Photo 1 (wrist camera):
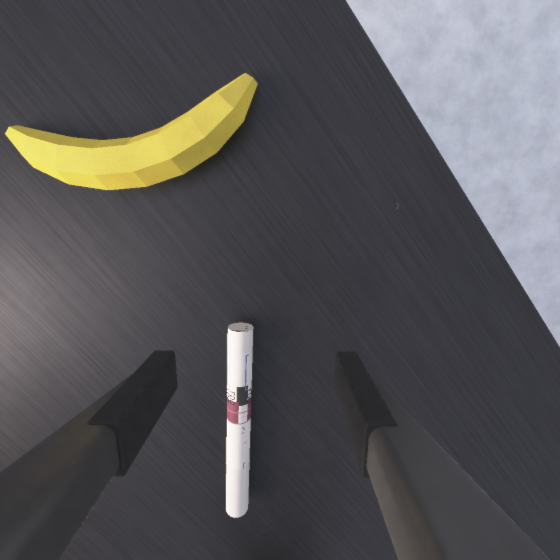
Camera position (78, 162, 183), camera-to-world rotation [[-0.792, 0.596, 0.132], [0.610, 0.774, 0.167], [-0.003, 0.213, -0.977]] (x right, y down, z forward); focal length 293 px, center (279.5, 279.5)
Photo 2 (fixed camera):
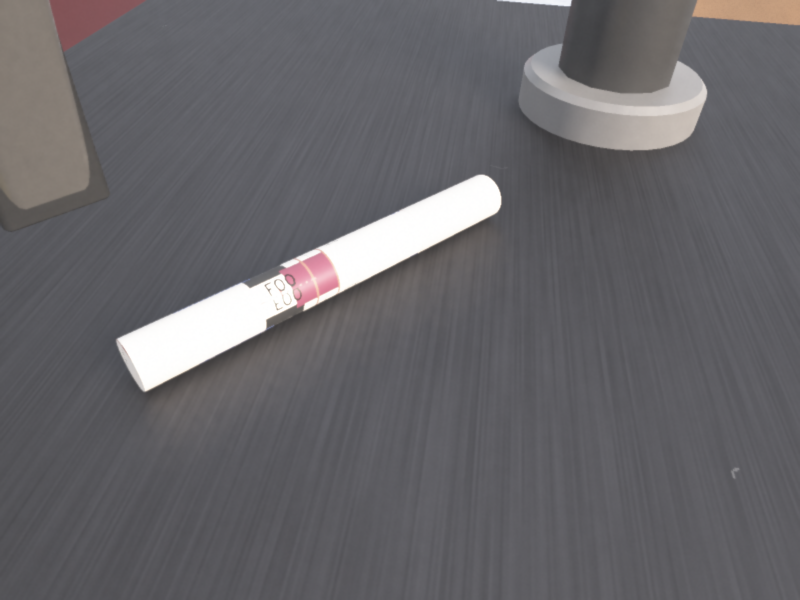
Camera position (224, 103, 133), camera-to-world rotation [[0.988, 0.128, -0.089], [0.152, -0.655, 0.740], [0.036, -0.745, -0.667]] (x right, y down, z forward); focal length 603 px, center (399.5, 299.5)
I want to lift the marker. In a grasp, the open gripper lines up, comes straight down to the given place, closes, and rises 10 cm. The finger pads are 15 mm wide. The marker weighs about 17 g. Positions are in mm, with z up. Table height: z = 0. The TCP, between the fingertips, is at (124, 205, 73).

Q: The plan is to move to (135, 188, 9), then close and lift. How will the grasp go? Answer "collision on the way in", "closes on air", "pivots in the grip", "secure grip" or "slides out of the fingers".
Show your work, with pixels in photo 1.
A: Open fingertips: (180, 308) and (285, 308)
Their height above the table: 9 mm
Way in: clear.
Between the pads: nothing. They close 5 mm to the side of it.
Answer: closes on air
